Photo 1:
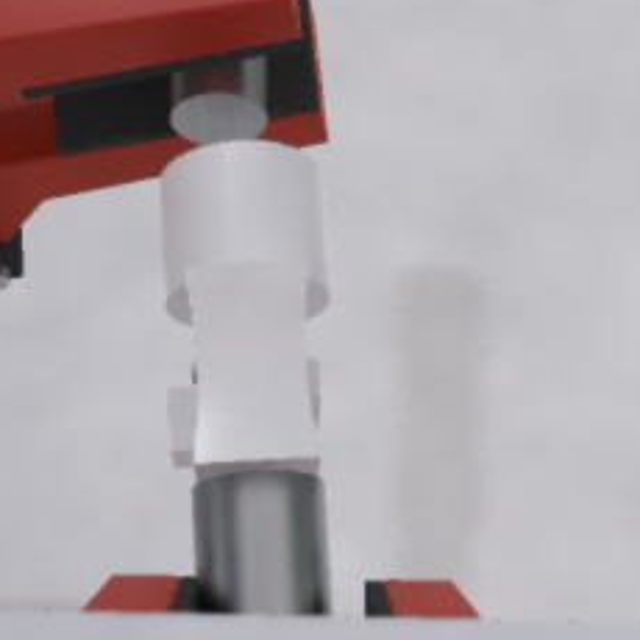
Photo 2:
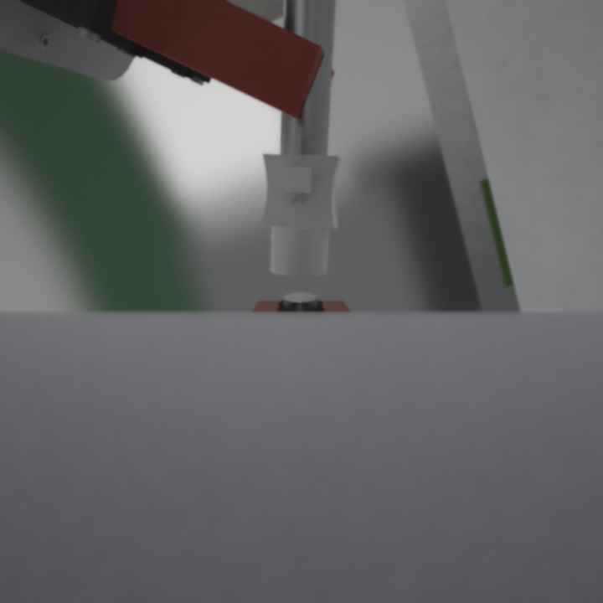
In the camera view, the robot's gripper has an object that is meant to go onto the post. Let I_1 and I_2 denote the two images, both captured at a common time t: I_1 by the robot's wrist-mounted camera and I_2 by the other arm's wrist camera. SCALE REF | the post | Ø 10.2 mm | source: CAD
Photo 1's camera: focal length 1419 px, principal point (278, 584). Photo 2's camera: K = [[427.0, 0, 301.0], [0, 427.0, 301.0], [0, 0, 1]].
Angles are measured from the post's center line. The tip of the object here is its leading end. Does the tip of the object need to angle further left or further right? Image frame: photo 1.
Further right

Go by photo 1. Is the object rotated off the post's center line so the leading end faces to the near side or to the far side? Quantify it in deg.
near side, 3 degrees

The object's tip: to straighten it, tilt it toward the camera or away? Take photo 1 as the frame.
Away, by 3°.

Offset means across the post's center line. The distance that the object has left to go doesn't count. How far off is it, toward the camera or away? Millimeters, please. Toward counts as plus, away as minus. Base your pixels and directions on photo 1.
+0.9 mm

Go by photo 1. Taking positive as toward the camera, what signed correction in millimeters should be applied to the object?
-0.9 mm
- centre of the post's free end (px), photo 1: (219, 120)
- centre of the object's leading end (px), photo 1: (241, 178)
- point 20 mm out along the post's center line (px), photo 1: (219, 297)
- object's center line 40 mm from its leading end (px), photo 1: (261, 558)
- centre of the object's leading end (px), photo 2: (298, 272)
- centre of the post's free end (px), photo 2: (300, 297)
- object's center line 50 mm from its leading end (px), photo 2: (306, 90)
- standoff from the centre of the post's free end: 7.2 mm
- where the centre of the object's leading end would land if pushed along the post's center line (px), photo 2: (299, 295)
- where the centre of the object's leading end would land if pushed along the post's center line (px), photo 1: (240, 116)

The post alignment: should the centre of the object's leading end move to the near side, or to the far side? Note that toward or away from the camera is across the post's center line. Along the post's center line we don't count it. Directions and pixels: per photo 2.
near side

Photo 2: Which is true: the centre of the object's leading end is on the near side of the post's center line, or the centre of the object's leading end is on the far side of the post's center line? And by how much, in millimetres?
far side, 2.4 mm

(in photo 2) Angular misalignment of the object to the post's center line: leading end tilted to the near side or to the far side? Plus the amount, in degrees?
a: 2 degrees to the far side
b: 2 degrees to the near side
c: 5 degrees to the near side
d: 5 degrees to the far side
b

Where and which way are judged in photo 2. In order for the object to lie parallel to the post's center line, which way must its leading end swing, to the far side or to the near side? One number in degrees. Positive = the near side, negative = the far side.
-2
